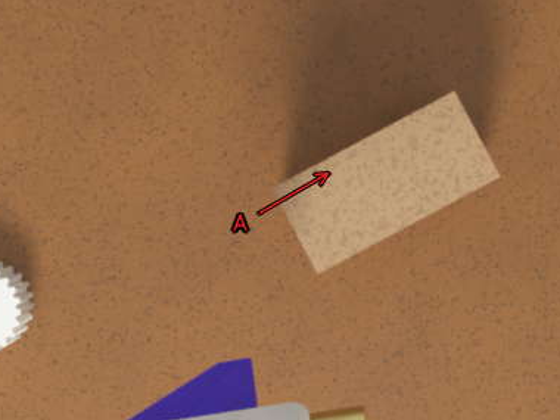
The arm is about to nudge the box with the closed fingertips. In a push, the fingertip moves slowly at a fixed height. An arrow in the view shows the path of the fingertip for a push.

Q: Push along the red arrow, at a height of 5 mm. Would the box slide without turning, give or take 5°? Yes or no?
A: No
